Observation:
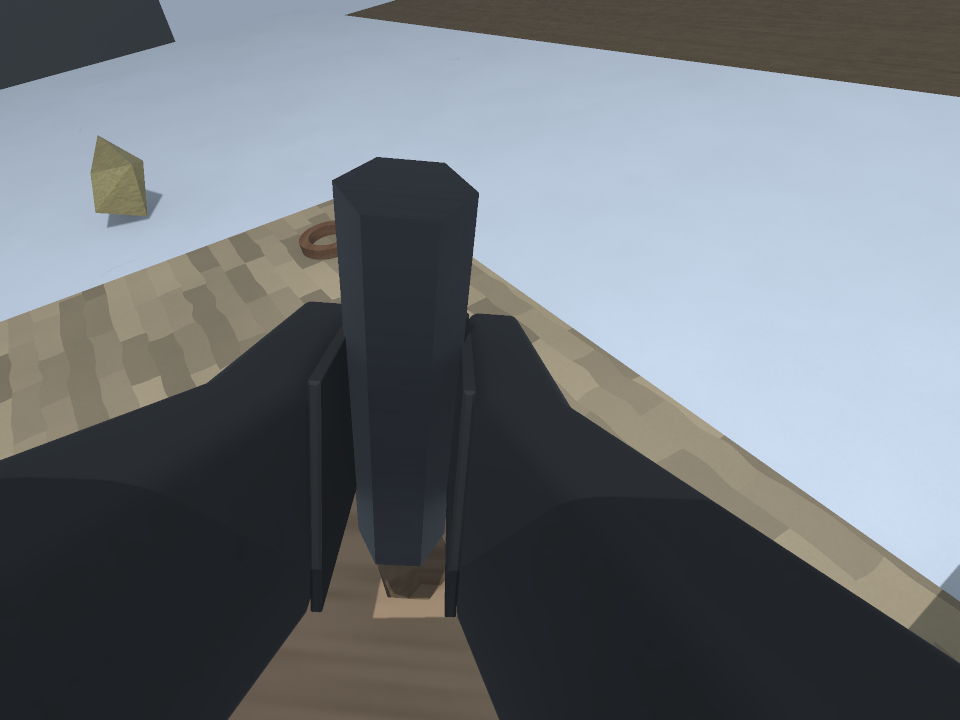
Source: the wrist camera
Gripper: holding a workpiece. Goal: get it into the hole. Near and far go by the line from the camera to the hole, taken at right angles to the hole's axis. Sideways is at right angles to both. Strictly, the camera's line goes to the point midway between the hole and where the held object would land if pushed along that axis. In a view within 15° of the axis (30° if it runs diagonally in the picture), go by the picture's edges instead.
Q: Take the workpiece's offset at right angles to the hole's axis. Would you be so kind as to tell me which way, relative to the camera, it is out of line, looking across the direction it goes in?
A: Toward the camera
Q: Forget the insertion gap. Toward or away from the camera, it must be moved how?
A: Away from the camera
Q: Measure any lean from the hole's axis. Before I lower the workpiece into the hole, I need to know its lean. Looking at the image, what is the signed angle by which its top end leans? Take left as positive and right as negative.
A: -10°
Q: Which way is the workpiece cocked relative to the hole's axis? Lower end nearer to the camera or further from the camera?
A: further
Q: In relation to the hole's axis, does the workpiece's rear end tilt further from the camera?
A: no
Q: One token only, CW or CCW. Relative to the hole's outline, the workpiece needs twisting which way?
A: CW
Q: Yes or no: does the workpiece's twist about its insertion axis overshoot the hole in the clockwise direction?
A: No
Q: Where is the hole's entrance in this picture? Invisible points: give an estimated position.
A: (415, 564)
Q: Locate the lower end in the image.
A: (401, 531)
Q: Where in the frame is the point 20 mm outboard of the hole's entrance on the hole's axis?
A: (389, 488)
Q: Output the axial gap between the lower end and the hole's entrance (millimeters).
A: 14 mm
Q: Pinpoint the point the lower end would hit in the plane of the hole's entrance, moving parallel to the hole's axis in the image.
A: (419, 582)
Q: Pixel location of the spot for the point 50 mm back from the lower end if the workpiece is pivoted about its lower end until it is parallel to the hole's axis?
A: (284, 195)
